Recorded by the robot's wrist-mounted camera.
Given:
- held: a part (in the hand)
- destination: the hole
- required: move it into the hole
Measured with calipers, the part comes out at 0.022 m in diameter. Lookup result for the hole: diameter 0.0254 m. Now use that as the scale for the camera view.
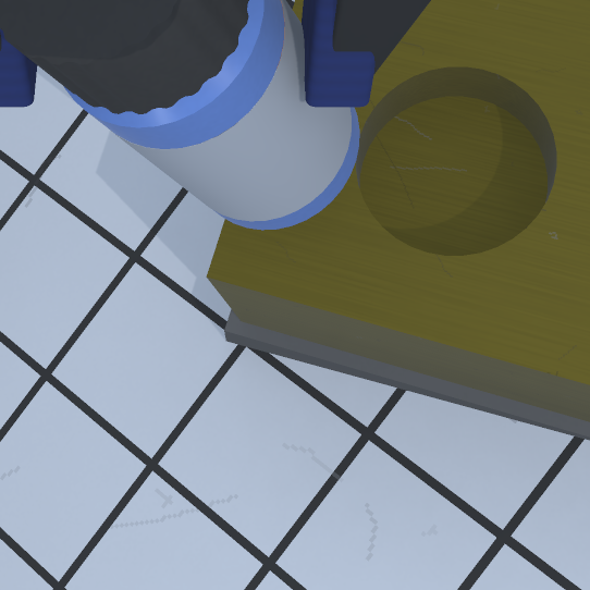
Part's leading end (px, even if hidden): [277, 149]
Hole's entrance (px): [454, 159]
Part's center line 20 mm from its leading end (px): [224, 92]
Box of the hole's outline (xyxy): [356, 67, 555, 255]
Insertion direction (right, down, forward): [0.17, 0.18, 0.97]
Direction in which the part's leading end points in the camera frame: [0.35, 0.18, 0.92]
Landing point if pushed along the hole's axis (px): [284, 168]
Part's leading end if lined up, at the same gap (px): [457, 139]
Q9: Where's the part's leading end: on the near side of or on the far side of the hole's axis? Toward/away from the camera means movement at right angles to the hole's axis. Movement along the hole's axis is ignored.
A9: Far side
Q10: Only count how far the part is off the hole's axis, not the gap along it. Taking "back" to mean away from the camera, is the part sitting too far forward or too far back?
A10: too far back
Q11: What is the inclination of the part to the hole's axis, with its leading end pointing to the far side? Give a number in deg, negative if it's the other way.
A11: -1.6
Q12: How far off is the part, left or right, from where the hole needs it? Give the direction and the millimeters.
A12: 22.0 mm left
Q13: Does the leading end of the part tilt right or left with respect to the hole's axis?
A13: Right
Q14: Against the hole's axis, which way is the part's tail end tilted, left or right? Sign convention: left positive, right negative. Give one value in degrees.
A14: 10.6
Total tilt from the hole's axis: 10.7°
